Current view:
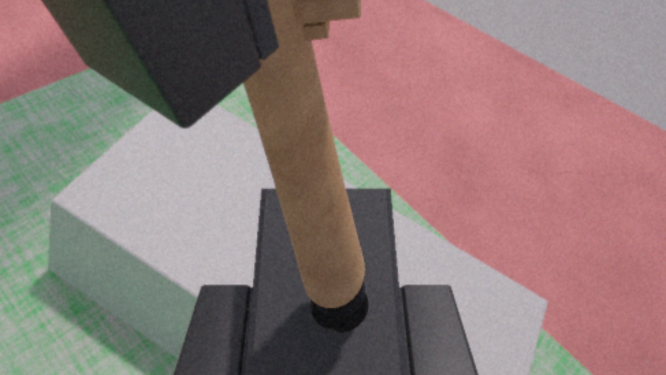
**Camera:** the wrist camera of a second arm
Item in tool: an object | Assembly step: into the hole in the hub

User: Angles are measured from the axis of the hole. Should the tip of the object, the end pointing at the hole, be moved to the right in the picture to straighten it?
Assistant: No
